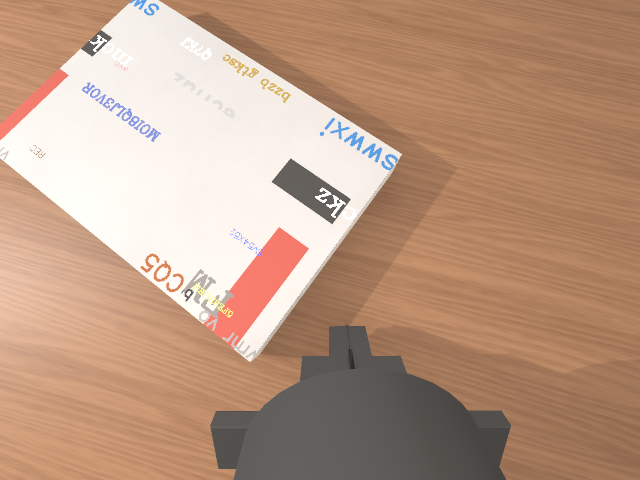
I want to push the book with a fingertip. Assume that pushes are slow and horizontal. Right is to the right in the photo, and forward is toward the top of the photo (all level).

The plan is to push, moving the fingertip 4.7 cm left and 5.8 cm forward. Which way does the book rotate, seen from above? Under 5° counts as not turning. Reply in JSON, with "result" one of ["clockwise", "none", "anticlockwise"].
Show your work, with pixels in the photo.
The push goes from (346, 343) to (255, 226).
In the photo, it goes mostly up.
The center of mass is at (196, 157).
The push's line passes through the center of mass.
Pushing up, through the center of mass, slides it with almost no turn.
Answer: {"result": "none"}
